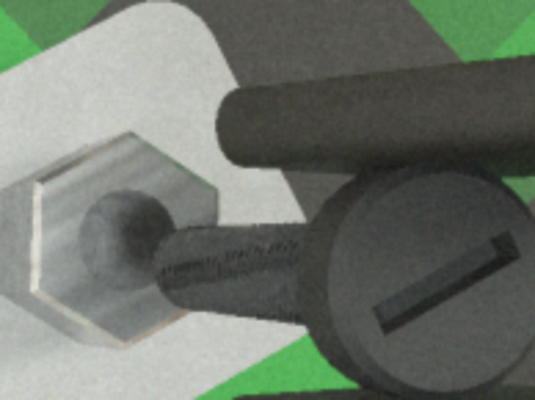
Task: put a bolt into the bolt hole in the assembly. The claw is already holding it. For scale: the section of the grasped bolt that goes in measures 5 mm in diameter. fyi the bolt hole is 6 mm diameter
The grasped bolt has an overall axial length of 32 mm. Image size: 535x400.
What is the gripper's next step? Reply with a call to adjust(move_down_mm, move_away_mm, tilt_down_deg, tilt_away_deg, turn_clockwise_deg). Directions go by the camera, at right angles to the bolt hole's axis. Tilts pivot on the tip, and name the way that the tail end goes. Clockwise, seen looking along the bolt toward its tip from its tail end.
adjust(-1.8, -3.2, -1, -1, 0)

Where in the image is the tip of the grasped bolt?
[192, 267]

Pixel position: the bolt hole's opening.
[128, 240]

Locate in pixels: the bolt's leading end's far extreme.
[232, 265]

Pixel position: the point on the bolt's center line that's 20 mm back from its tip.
[325, 275]

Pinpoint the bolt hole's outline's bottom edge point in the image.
[131, 291]

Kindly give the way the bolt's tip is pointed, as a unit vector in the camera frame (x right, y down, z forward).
[-0.23, -0.02, 0.97]

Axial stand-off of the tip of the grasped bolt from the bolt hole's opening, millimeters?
Unclear from nearly end-on: probably 0 to 7 mm. A look from the side would help.

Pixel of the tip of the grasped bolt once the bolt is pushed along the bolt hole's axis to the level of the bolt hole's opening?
[182, 268]

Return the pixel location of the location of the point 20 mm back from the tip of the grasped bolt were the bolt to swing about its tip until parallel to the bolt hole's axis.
[319, 264]
